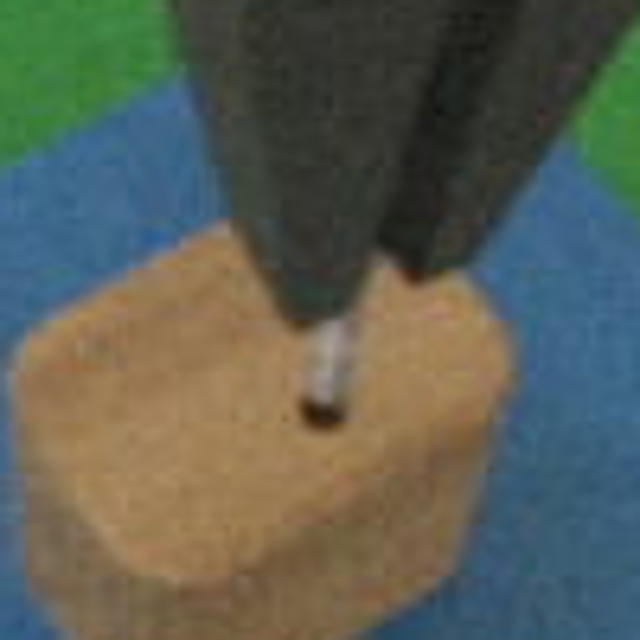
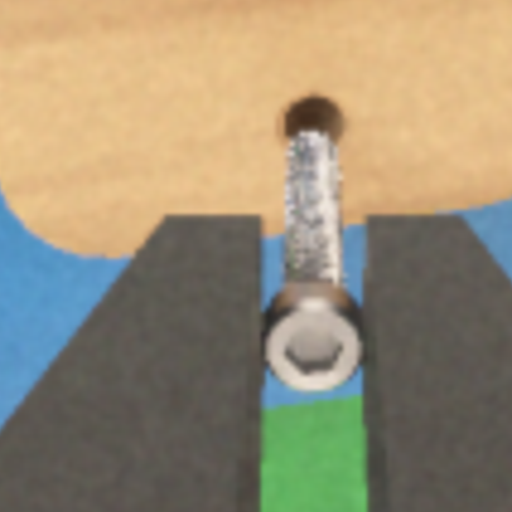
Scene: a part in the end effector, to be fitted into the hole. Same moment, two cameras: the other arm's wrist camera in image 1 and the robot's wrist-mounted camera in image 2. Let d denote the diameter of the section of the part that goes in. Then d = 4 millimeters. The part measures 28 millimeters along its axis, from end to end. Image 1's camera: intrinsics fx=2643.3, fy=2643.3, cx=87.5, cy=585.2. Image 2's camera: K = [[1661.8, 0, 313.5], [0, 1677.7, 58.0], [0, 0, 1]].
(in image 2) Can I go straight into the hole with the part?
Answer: Yes. It's lined up and straight, so guide it straight in.
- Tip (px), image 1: (327, 384)
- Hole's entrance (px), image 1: (324, 407)
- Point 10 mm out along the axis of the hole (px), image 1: (333, 357)
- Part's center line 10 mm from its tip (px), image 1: (336, 332)
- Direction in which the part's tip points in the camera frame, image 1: [0.00, 0.41, 0.91]
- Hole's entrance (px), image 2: (314, 127)
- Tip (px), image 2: (312, 154)
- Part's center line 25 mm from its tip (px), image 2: (313, 321)
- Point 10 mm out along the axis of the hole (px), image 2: (314, 182)
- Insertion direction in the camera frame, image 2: [0.00, -0.35, 0.94]
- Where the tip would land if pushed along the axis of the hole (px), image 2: (312, 128)
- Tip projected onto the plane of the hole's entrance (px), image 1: (323, 409)
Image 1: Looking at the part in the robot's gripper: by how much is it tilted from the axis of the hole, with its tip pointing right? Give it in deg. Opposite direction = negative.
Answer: 0
